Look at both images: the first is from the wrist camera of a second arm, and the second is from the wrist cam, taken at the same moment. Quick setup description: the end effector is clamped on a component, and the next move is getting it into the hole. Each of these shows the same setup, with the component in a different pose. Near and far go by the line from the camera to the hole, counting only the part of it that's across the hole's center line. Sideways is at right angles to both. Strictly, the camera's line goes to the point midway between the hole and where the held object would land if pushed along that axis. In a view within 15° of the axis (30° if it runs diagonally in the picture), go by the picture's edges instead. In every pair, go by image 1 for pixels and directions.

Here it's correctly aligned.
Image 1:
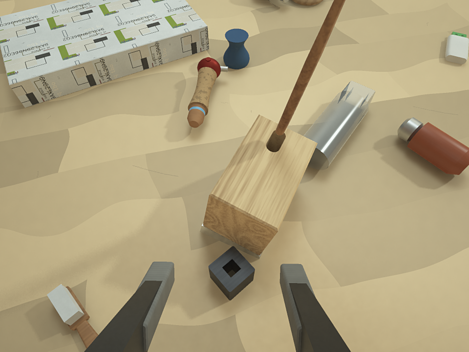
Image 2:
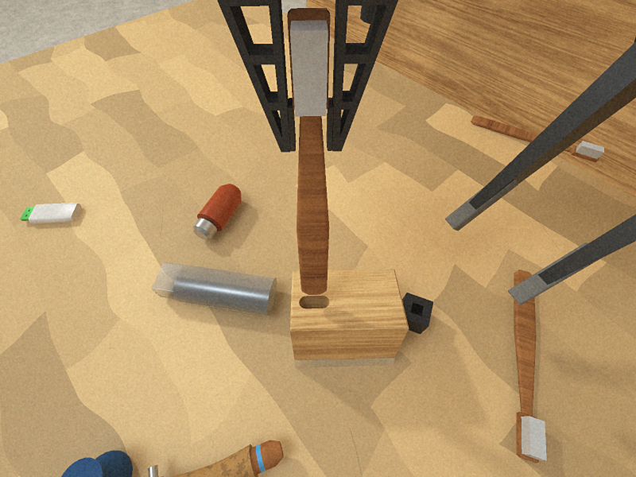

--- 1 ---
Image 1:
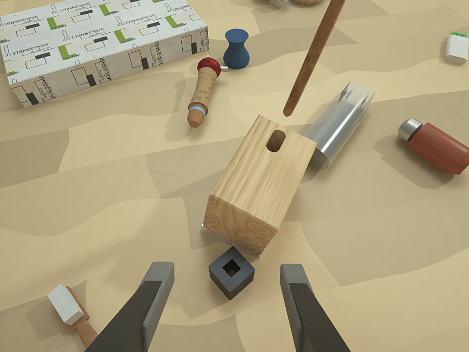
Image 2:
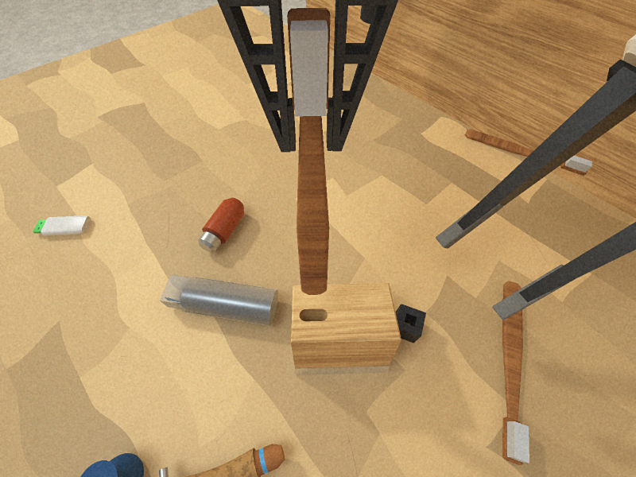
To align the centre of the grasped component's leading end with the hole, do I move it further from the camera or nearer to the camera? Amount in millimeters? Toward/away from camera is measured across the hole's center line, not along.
Further, 1 mm
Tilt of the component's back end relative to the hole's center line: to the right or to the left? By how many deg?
0°
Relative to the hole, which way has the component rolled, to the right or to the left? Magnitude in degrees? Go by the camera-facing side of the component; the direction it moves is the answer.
0°
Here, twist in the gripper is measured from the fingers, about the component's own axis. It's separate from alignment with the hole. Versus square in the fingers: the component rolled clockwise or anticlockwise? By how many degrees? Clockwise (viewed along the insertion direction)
0°
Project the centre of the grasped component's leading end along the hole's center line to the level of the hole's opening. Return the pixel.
(275, 141)
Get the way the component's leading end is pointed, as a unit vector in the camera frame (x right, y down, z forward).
[-0.16, 0.49, 0.85]

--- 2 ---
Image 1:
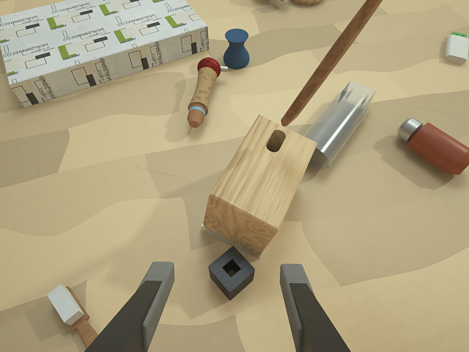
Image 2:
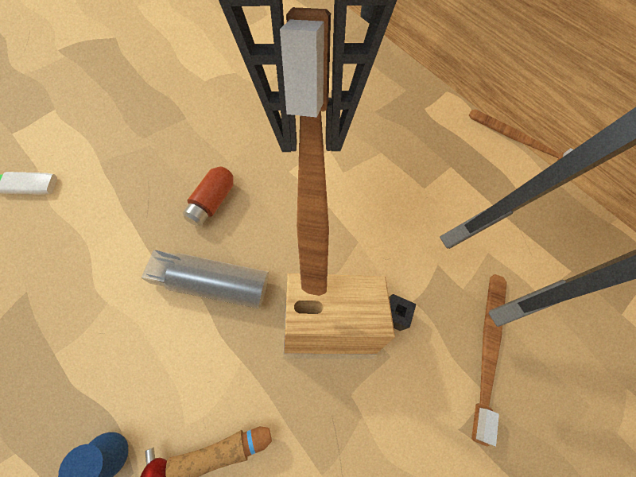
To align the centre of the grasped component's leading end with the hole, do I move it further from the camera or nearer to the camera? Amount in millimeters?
Further, 2 mm
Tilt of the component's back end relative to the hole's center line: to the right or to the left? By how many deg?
Right, 9°
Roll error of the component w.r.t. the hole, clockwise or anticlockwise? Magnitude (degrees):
Clockwise, 14°
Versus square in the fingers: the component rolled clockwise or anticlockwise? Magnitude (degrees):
Clockwise, 14°
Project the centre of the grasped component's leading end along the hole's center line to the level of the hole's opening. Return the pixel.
(276, 143)
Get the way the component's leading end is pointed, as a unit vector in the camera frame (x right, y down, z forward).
[-0.33, 0.49, 0.80]

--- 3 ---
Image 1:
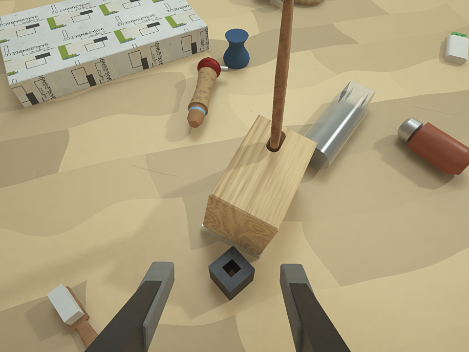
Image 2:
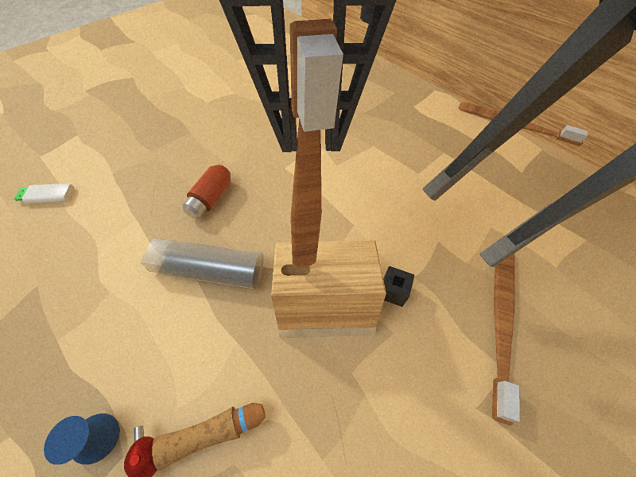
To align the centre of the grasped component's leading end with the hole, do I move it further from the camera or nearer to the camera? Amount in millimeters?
Further, 6 mm
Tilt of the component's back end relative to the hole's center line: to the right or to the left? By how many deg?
Left, 12°
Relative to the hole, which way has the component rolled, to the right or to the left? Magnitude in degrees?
Right, 13°
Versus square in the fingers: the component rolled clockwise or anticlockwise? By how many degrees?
Anticlockwise, 13°
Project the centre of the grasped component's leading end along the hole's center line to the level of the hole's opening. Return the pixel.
(273, 147)
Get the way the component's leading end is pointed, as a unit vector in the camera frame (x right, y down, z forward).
[0.04, 0.54, 0.84]

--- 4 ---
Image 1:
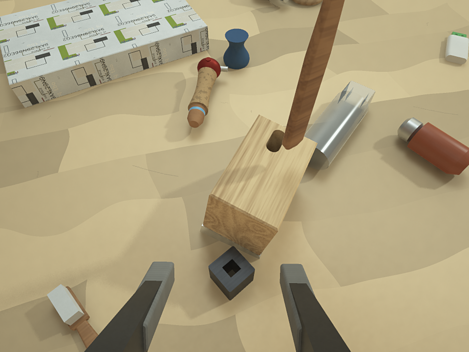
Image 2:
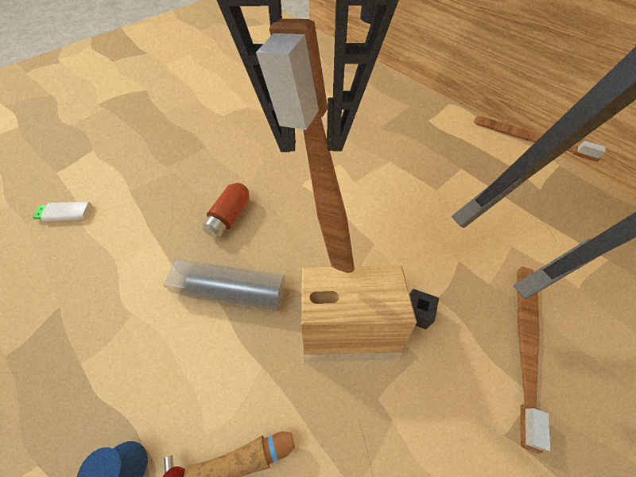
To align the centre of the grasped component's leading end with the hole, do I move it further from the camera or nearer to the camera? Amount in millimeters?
Further, 12 mm
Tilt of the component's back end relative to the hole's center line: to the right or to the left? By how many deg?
Left, 9°
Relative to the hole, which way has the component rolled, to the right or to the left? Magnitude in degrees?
Left, 26°
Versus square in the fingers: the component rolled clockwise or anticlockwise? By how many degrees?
Clockwise, 26°
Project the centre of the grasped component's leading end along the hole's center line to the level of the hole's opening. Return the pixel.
(283, 161)
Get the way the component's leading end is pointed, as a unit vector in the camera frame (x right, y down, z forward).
[-0.09, 0.67, 0.73]

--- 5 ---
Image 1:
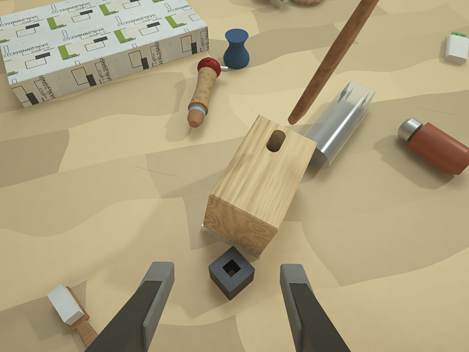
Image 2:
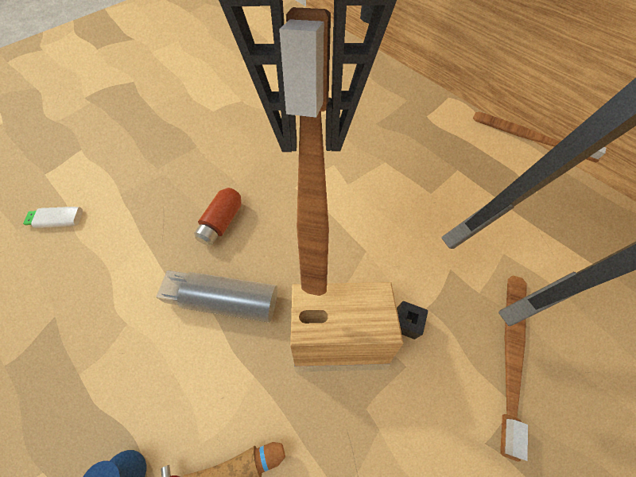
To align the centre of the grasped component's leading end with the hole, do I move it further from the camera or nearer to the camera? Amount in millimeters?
Further, 1 mm
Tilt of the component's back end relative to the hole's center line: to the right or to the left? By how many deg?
Right, 4°
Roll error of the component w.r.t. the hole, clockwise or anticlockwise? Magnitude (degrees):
Clockwise, 14°
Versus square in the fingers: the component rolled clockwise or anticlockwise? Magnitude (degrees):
Clockwise, 14°
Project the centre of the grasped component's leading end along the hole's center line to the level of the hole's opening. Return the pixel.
(282, 144)
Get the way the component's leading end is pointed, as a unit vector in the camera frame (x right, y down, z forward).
[-0.23, 0.46, 0.86]
